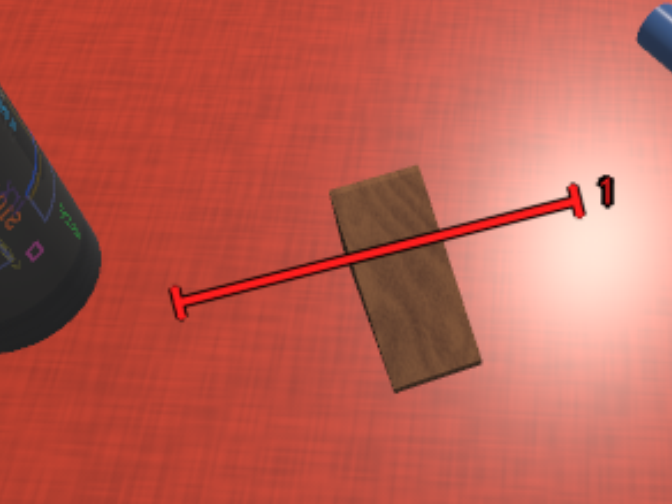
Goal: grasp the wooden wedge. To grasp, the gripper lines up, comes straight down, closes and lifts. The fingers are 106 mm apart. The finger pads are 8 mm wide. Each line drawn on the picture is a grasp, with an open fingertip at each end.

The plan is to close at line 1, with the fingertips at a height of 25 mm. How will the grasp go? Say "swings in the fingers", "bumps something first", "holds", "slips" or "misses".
misses
